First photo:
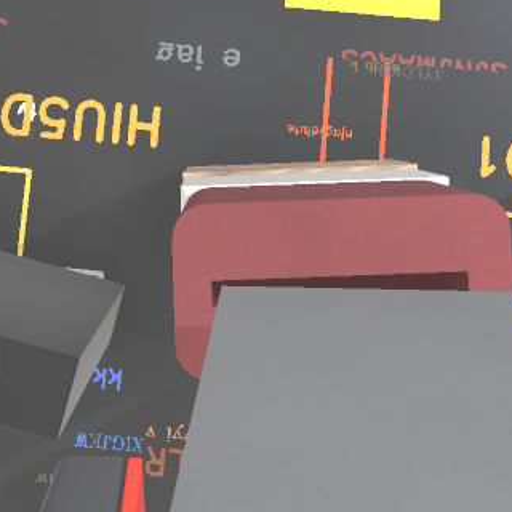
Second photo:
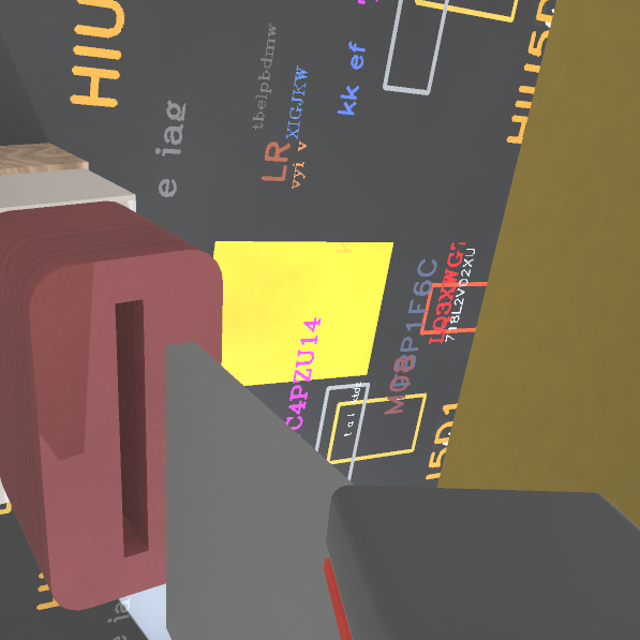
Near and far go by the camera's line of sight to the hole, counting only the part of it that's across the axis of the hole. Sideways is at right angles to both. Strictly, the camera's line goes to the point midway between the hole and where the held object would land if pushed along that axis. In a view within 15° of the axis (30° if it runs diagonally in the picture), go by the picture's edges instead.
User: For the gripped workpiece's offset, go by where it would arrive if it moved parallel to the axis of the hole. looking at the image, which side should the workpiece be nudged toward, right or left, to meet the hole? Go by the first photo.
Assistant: left
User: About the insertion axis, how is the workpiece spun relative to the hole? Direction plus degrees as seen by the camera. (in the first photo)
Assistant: CW 2°
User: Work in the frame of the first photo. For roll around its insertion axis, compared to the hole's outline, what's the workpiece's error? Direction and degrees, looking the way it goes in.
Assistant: Clockwise 2°
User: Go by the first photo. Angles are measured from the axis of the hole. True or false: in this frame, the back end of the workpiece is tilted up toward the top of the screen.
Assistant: False
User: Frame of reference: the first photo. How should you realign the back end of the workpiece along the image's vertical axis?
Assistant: Tilt it up
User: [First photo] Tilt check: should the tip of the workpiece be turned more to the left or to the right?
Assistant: left
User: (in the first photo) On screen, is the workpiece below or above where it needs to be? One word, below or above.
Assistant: above
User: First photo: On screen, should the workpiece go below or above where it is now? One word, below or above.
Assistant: below
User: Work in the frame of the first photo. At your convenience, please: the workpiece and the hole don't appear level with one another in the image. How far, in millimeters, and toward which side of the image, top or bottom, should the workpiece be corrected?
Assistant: Toward the bottom, 1 mm
